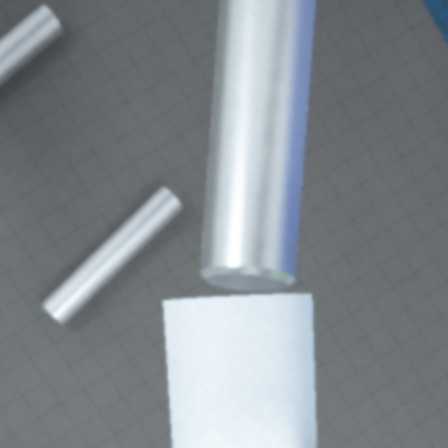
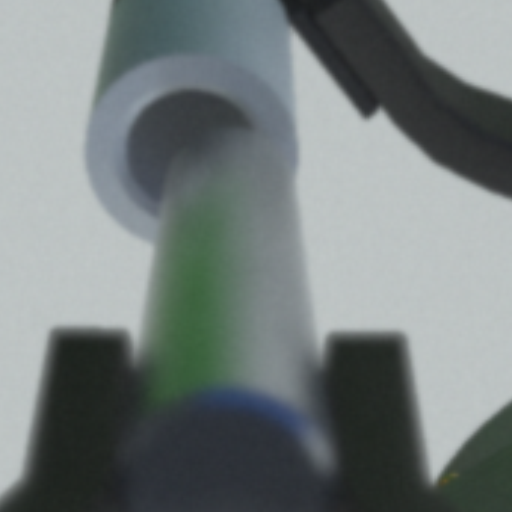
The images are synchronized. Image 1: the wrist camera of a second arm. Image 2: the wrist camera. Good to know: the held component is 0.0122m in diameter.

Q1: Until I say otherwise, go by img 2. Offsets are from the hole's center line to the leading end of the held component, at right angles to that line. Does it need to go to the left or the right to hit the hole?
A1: left
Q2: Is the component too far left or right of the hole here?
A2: right
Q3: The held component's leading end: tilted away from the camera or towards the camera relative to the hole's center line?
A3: Away
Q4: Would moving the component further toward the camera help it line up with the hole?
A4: Yes
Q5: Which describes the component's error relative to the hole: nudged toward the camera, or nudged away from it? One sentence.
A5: It's nudged away from the camera.
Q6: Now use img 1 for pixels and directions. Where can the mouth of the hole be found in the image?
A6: (237, 297)
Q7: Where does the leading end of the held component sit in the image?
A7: (247, 283)
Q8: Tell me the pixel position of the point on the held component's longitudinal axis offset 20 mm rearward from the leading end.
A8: (258, 127)
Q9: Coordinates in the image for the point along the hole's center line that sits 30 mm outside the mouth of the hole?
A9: (226, 59)
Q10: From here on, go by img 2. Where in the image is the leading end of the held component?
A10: (230, 190)
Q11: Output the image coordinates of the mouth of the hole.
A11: (191, 156)
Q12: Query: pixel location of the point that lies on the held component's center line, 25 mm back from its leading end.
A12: (229, 265)
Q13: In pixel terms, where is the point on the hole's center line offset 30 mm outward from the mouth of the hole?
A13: (181, 313)
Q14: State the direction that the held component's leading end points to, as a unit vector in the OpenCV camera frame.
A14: [0.01, -0.34, 0.94]
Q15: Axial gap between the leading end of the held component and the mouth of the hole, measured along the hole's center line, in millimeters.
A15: 2 mm
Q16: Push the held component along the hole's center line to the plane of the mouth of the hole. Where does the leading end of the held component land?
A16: (230, 182)
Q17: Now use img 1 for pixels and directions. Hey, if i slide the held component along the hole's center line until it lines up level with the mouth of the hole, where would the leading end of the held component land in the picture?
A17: (247, 296)
